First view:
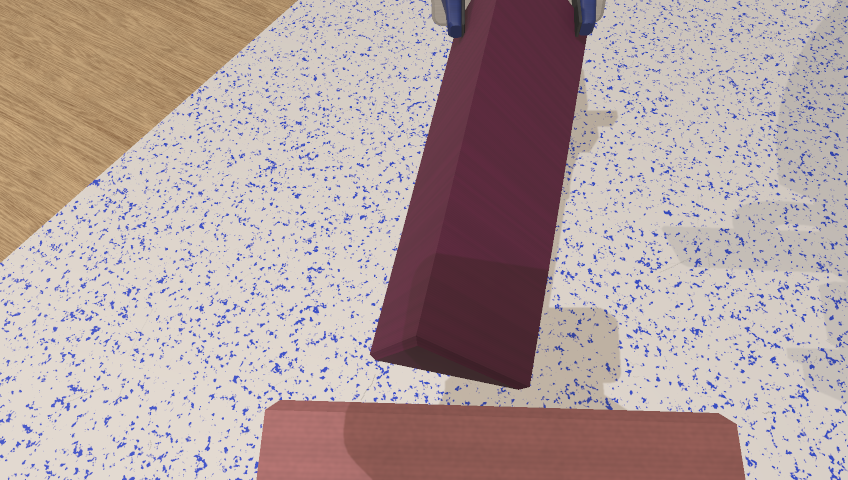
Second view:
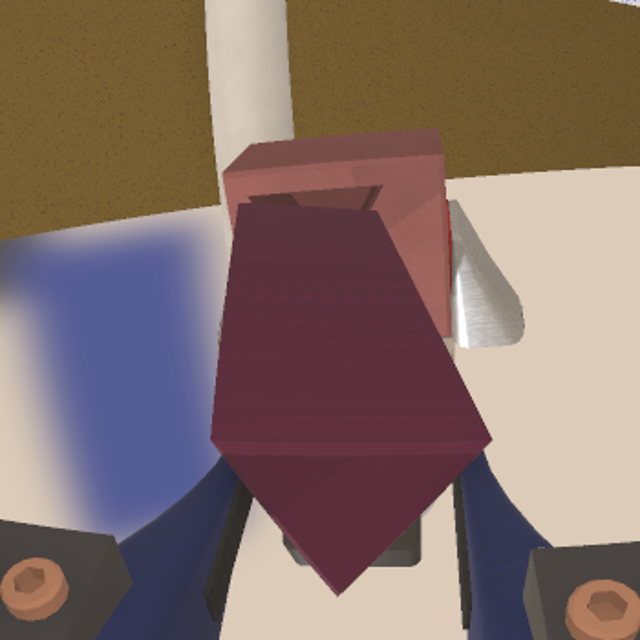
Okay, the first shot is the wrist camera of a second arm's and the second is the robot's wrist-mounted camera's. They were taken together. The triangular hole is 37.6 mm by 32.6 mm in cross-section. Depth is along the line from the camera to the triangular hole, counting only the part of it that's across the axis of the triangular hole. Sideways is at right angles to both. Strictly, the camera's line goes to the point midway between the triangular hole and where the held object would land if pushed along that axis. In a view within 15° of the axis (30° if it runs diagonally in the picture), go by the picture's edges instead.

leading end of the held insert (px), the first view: (436, 366)
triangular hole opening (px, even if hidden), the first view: (447, 421)
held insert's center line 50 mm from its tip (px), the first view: (484, 149)
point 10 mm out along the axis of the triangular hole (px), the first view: (448, 368)
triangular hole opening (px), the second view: (318, 227)
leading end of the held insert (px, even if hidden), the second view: (304, 242)
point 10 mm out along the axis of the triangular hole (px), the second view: (313, 241)
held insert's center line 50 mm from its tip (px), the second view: (319, 335)
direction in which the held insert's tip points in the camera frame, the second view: [-0.19, -0.45, 0.87]
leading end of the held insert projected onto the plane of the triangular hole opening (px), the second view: (310, 228)
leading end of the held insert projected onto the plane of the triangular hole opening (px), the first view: (435, 421)

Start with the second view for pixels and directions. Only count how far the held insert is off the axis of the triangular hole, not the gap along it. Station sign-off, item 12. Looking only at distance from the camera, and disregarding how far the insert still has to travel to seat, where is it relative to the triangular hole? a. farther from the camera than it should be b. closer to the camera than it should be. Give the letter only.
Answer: a

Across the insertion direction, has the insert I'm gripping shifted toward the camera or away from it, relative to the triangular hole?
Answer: It has shifted away from the camera.

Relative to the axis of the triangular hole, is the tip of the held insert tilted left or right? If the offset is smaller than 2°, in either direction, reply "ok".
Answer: left

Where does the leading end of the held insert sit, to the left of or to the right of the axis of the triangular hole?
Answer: left

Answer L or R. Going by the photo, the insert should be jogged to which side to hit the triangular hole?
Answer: R

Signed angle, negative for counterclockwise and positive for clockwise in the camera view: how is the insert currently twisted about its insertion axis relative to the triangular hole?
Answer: 12°

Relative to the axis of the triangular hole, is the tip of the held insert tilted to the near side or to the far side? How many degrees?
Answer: far side, 5°

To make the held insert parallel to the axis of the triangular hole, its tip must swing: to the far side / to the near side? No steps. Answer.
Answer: near side
